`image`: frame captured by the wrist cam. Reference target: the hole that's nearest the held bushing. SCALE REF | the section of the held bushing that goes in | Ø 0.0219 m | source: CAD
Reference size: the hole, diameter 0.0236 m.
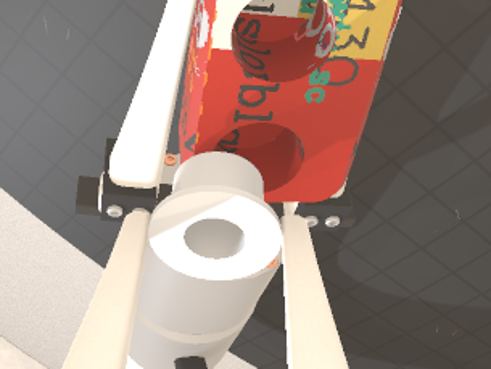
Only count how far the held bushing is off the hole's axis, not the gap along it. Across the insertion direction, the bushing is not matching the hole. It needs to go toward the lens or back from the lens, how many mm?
Toward the lens, 3 mm.
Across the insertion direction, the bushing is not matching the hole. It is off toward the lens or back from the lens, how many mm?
Back from the lens, 3 mm.
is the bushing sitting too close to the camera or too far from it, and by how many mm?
too far from the camera, 3 mm
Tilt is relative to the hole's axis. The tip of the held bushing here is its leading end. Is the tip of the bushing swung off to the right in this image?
Yes.
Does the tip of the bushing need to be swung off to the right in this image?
No.
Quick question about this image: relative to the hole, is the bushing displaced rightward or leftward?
It's displaced leftward.
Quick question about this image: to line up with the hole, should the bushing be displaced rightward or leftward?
It should be displaced rightward.
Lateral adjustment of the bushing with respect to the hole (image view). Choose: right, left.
Right
